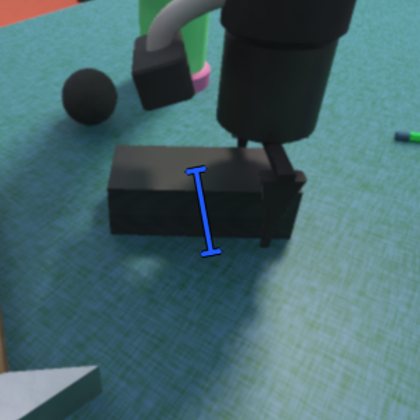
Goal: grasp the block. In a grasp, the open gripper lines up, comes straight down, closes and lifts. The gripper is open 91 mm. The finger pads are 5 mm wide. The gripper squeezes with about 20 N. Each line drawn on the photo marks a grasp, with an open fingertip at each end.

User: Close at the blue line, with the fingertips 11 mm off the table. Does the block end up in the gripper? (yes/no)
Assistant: yes
